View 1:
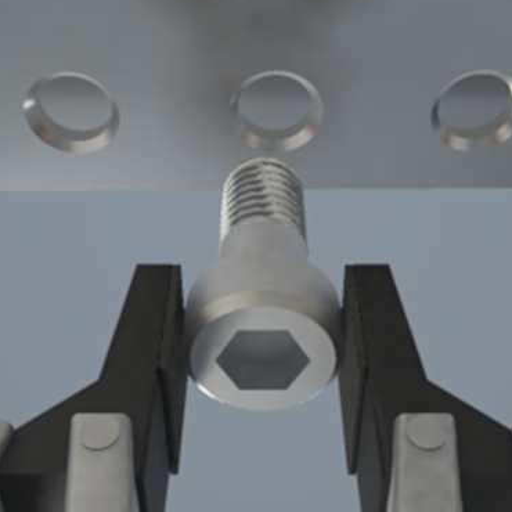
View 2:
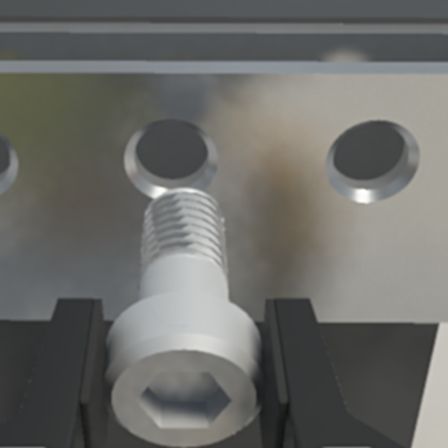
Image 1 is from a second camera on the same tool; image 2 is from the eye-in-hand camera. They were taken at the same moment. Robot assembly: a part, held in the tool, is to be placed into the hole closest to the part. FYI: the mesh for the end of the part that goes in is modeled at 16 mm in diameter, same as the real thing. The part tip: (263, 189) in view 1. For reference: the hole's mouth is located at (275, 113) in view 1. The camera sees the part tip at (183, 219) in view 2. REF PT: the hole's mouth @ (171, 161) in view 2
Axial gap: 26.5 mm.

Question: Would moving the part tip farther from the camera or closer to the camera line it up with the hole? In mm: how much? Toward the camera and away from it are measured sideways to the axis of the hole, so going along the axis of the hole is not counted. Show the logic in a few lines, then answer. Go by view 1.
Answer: View 1: leading end at (263, 189), hole at (275, 113)
View 2: leading end at (183, 219), hole at (171, 161)
Let g be the gap along the axis, d the offset away from view 1's camera, and s the offset to the right in view 1
s ≈ -3.1 mm
In view 1 it looks 14.9 mm out along the axis: 0.52 g + 0.86 d + 0.01 s = 14.9
In view 2 it looks 11.2 mm out along the axis: 0.48 g - 0.87 d + 0.07 s = 11.2
Solving: g = 26.4 mm, d = 1.4 mm
=> closer, 1.4 mm

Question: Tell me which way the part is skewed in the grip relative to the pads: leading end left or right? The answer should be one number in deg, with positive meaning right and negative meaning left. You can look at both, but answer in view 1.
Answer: 0

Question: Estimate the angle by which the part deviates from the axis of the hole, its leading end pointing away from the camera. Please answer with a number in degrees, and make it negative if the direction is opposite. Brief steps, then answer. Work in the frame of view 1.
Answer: If it were straight, the part would be seen about 37° from end-on
It's seen about 33° from end-on
Its back end leans 37 - 33 = 4° closer to the camera, so its leading end points farther from the camera
=> +4

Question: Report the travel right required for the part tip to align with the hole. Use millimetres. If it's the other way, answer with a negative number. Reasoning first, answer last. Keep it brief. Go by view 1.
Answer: Leading end at (263, 189), hole at (275, 113)
Gap along the axis ≈ 26.5 mm
Pushed straight in, it lands at (262, 119)
Its miss has a component of 13.7 px left
Scale that way ≈ 4.46 px/mm
Offset = 13.7 / 4.46 = 3.1 mm
=> +3.1
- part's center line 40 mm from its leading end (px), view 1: (262, 331)
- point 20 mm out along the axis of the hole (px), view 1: (277, 164)
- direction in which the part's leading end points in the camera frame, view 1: [0.00, -0.54, 0.84]
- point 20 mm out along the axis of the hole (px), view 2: (168, 208)
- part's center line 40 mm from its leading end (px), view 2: (183, 370)
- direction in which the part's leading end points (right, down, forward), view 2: [0.00, -0.58, 0.81]
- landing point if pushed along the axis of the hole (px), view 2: (184, 155)

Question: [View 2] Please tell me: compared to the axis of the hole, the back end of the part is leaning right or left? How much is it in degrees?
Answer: right, 1 deg

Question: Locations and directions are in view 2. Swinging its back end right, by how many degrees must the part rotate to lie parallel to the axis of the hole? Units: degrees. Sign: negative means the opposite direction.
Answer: -1
